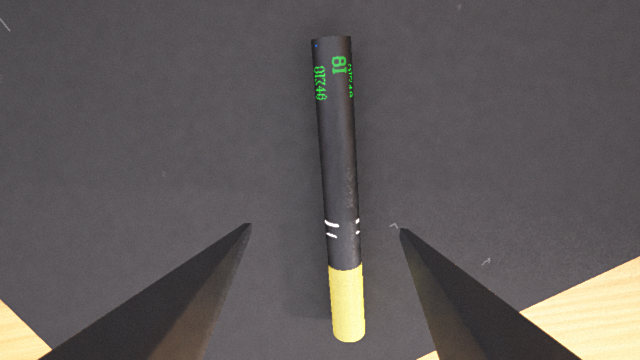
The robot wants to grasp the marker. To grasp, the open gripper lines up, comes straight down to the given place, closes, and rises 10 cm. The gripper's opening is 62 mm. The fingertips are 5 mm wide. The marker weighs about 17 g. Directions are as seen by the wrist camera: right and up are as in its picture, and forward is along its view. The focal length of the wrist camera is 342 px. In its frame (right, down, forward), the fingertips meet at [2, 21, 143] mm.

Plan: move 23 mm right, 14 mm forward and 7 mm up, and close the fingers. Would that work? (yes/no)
yes

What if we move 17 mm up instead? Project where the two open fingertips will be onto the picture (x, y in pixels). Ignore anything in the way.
[251, 186] and [399, 190]

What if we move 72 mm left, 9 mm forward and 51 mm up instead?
[93, 110] and [231, 114]

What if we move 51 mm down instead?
[251, 350] and [399, 356]

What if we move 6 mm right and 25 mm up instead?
[265, 168] and [414, 172]
